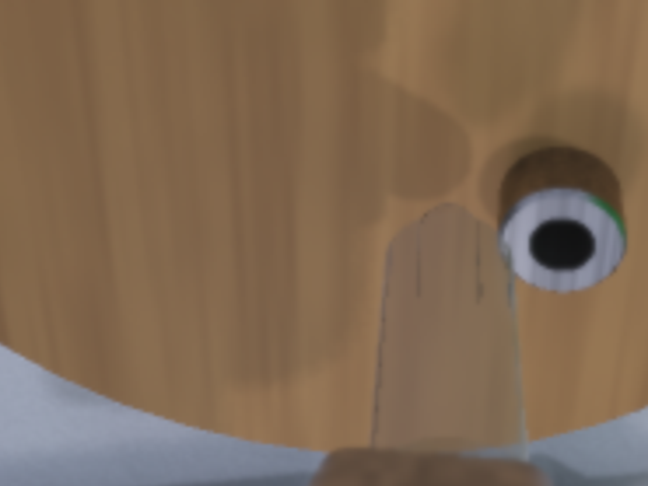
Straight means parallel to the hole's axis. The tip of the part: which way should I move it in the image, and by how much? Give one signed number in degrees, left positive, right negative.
-4°
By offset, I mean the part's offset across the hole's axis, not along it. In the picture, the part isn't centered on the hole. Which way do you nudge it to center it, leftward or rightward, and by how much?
Rightward, 8 mm
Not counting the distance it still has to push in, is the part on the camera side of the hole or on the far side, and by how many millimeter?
On the camera side, 2 mm.
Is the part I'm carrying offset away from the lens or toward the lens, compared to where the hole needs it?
It's offset toward the lens.
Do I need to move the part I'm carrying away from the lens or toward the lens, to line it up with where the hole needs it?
I need to move it away from the lens.
